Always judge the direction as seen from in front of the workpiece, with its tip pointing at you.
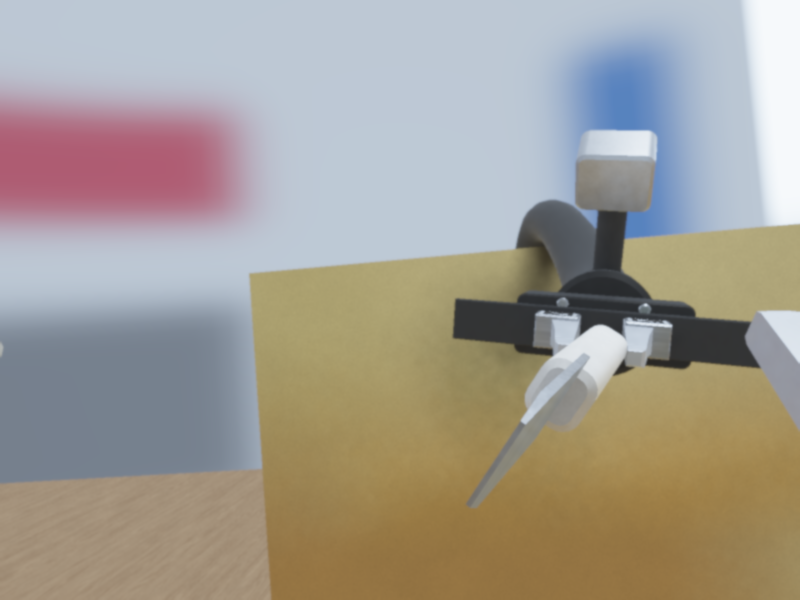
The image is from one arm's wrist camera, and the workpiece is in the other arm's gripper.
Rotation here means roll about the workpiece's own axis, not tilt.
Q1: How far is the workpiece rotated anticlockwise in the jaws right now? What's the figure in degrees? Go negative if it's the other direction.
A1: -27.9
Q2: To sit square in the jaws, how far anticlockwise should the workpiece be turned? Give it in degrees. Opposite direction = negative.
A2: 27.9
